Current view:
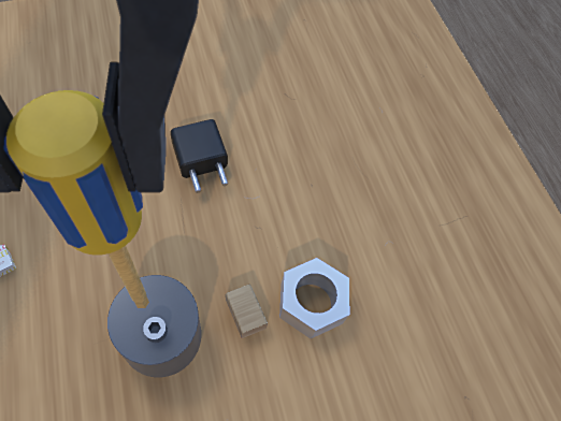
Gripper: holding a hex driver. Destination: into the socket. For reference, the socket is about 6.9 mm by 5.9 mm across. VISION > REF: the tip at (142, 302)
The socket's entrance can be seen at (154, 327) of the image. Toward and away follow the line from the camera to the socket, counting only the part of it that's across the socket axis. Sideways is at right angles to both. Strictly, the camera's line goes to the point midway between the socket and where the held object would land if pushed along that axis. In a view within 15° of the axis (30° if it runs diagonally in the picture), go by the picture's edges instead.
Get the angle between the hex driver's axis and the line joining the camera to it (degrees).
19
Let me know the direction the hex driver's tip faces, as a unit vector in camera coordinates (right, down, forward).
[0.00, 0.47, 0.88]
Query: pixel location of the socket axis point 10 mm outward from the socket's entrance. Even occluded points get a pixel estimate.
(152, 322)
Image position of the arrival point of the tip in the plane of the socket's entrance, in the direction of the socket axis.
(154, 327)
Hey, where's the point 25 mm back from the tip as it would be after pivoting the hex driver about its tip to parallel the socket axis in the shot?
(133, 283)
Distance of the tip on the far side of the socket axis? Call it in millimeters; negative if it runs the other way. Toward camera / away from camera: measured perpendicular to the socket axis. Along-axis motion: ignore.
0
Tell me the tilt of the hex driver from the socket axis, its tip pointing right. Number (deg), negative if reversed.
0
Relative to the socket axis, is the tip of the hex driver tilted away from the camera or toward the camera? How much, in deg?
0°
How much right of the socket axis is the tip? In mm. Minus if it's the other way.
0
